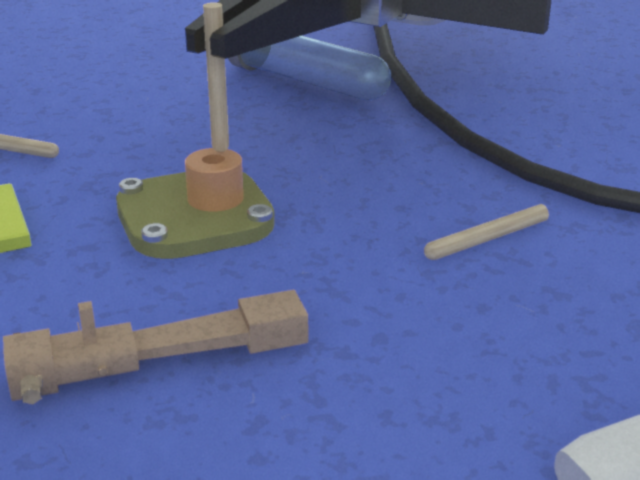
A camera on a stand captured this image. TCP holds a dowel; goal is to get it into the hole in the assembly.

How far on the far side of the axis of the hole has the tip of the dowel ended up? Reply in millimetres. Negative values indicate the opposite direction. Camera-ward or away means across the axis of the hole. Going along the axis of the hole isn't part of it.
3.0

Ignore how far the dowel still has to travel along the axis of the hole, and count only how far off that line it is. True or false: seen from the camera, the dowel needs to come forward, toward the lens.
True

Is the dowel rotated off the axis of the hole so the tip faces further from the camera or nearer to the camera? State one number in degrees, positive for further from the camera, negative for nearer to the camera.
0.0
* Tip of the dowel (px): x=220, y=151
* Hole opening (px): x=213, y=159
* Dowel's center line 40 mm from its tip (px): x=212, y=9
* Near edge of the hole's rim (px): x=213, y=164
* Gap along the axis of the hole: 0.8 mm
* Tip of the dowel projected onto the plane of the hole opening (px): x=221, y=154
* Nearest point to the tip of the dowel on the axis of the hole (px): x=213, y=156
